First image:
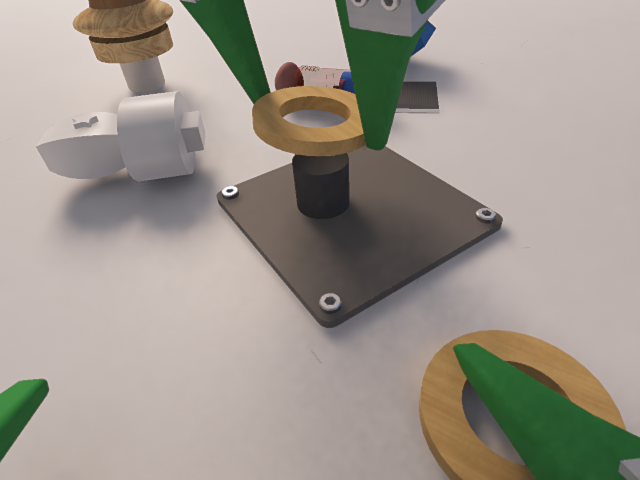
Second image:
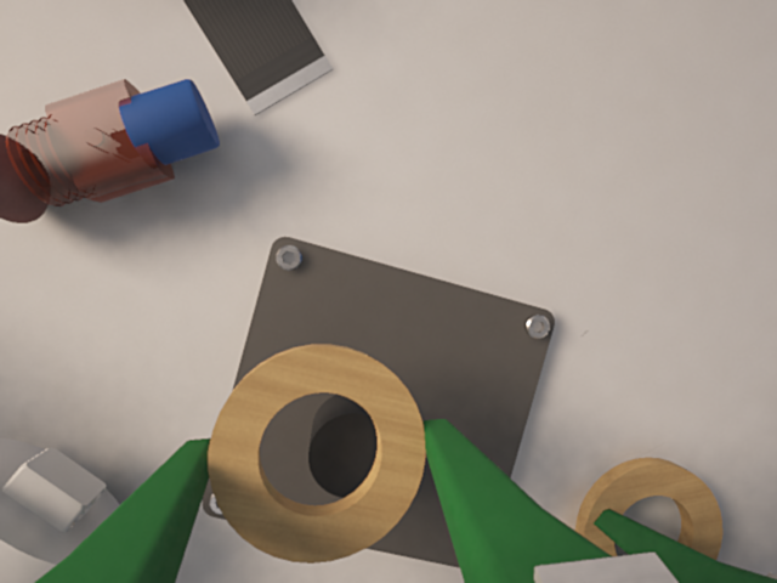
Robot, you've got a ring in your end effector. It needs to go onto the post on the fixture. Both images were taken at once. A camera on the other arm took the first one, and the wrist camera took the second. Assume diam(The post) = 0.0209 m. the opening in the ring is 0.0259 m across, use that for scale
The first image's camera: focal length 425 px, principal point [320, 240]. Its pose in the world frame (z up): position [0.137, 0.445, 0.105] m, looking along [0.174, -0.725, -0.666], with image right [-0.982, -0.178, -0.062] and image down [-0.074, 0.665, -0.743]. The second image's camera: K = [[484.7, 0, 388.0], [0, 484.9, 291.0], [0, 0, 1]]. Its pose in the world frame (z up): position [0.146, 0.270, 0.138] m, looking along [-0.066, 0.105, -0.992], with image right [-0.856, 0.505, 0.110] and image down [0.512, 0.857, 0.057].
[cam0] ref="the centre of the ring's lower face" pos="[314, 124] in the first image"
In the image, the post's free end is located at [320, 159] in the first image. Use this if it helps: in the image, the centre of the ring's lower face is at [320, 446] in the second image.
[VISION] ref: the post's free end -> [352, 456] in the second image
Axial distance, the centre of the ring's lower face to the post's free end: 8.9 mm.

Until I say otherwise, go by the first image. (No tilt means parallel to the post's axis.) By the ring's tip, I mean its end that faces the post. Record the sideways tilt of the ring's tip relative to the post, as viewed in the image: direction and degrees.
Left, 6°
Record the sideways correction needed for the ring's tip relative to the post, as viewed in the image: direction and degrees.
Right, 6°
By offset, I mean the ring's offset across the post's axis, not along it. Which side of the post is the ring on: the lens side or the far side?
the far side
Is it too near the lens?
No
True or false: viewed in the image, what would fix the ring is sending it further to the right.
True
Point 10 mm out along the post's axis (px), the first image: [318, 134]
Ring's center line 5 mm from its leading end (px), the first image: [315, 112]
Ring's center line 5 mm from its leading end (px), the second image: [321, 453]
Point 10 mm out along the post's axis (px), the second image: [353, 474]
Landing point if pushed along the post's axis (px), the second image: [321, 432]
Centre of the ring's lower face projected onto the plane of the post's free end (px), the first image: [316, 146]
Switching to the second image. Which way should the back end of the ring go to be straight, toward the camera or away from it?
Away from the camera, by 4°.
